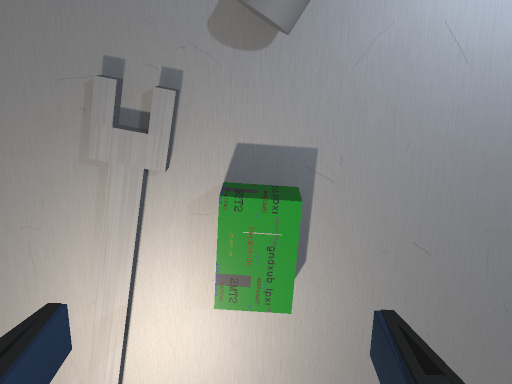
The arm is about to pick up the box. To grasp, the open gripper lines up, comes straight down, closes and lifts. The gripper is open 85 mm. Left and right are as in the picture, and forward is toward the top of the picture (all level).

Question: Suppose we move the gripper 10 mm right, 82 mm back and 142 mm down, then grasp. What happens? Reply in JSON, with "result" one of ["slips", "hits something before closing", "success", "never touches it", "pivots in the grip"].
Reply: {"result": "never touches it"}
